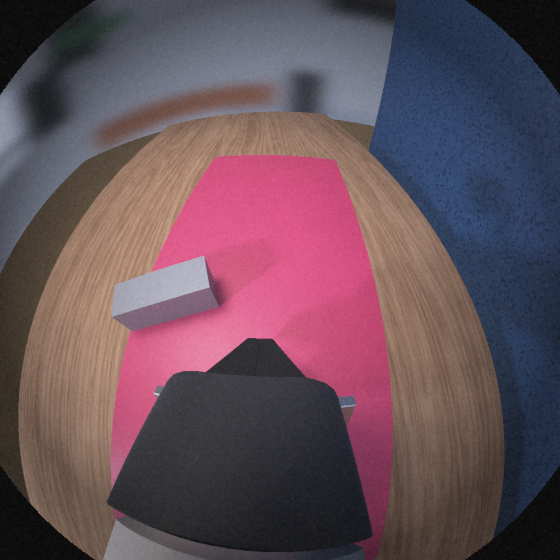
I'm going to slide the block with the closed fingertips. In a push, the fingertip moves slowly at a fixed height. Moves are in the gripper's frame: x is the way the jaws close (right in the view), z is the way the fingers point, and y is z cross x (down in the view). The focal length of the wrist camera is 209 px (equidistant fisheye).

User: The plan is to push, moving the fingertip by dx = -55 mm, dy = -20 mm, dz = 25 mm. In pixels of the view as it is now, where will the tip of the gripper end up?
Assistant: (189, 297)

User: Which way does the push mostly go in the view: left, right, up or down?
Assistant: left

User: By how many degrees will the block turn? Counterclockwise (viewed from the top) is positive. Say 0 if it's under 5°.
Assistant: 14
